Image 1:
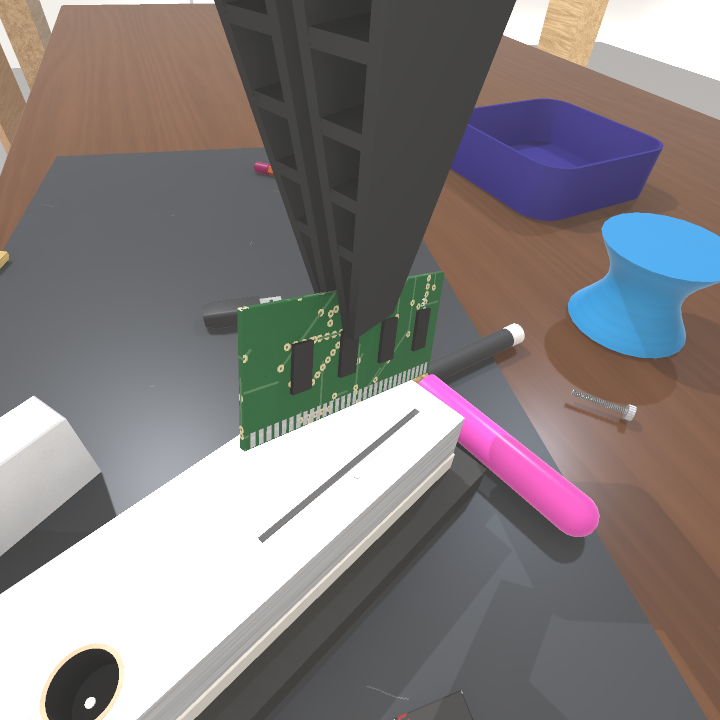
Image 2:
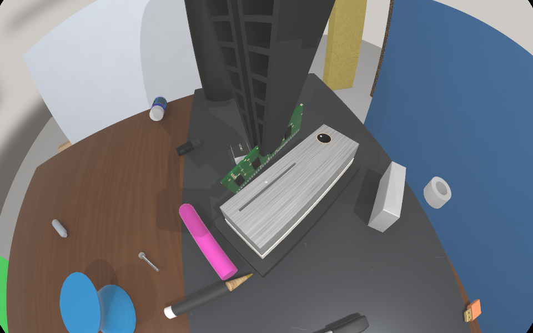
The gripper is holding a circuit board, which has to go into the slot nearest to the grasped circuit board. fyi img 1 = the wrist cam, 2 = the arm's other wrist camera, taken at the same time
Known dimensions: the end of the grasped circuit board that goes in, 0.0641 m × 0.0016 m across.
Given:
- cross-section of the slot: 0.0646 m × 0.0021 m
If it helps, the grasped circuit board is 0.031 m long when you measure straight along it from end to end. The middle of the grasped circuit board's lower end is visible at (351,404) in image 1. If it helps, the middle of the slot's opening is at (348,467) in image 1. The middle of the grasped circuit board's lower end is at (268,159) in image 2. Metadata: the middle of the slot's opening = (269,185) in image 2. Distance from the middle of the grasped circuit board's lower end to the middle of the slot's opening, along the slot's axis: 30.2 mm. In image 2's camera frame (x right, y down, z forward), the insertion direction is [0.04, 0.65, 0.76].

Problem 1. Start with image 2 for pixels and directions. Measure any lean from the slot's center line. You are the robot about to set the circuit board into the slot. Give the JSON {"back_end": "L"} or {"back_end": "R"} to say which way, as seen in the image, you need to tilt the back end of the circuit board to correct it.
{"back_end": "R"}
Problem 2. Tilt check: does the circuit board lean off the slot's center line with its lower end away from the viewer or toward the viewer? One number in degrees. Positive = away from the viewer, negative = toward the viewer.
+21.3
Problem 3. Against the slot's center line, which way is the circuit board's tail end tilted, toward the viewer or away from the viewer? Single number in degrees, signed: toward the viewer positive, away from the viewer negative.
+21.3
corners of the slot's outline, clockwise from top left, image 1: (259,536), (413,409), (418,412), (264,541)
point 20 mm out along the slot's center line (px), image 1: (349,427)
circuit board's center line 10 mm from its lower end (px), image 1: (354,368)
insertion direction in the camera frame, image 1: [-0.04, 0.70, 0.71]
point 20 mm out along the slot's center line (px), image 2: (269,169)
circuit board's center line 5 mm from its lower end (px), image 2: (268,157)
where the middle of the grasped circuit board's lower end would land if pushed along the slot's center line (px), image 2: (269,185)
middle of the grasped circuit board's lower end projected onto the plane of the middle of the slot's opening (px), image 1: (348,467)
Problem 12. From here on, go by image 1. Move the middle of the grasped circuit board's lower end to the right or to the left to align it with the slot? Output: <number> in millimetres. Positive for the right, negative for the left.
-0.1
